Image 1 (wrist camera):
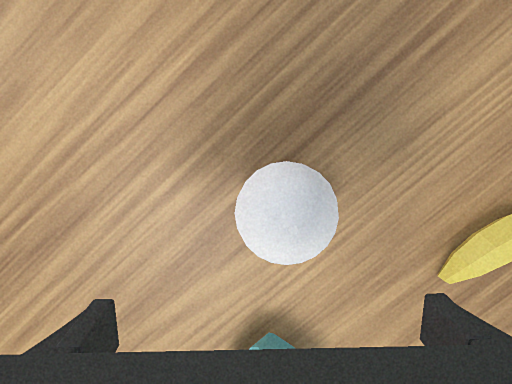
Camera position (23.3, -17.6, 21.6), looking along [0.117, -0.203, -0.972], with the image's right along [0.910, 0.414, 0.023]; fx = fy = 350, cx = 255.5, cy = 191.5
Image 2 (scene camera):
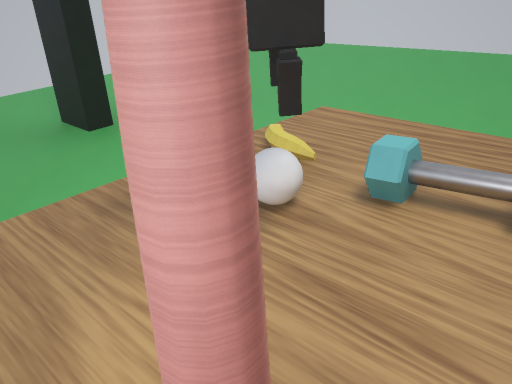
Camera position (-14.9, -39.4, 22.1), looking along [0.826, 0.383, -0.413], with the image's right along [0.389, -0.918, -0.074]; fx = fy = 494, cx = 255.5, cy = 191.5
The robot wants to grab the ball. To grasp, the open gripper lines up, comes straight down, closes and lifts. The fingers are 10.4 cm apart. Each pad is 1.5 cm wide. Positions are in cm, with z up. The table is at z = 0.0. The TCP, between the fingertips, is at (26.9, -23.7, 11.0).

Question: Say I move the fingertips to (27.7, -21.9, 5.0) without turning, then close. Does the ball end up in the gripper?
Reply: No
